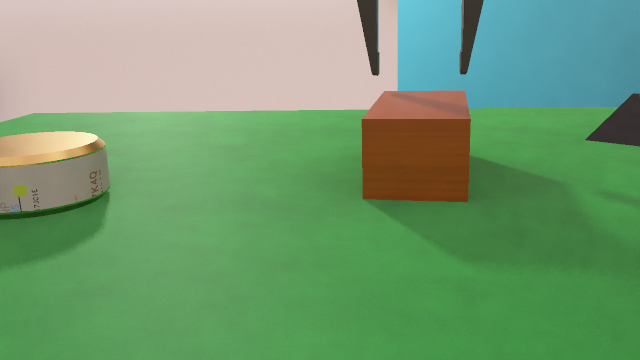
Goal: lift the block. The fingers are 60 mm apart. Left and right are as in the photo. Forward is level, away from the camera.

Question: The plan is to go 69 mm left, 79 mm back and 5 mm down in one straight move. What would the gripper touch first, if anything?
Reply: Nothing
